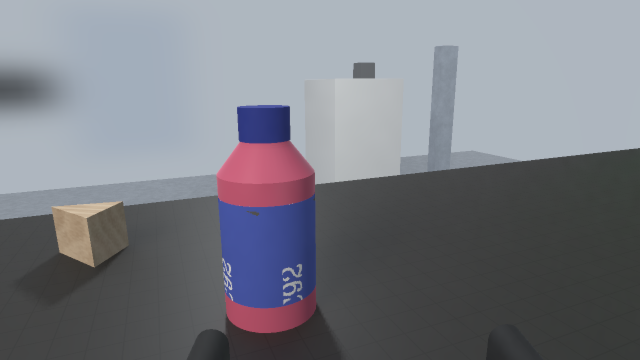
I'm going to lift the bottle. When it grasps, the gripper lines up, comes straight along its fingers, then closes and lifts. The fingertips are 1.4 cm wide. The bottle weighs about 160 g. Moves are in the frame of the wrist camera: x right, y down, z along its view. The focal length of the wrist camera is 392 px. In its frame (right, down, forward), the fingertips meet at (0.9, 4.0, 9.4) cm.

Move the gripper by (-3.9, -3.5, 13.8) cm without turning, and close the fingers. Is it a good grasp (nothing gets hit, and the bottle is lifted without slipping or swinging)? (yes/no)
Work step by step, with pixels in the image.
Open fingertips: (219, 189) and (322, 188)
Their height above the table: 7.0 cm
Way in: clear.
The fingers overlap it by 3.9 cm from their tips.
Width at the pads: 5.3 cm
Once gripped, the pads press on it head-on.
Weight: about 160 g
Center of mass: (268, 228)
The pads can hold that.
Answer: yes

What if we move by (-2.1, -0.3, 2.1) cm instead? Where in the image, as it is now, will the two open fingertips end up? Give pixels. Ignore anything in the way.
(177, 309) and (384, 306)

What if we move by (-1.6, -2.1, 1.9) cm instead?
(190, 248) and (401, 245)

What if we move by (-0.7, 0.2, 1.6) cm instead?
(218, 333) and (435, 330)

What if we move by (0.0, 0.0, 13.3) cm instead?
(283, 250) and (388, 249)

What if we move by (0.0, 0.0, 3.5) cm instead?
(255, 303) and (439, 300)

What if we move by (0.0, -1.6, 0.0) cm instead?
(231, 284) and (484, 280)
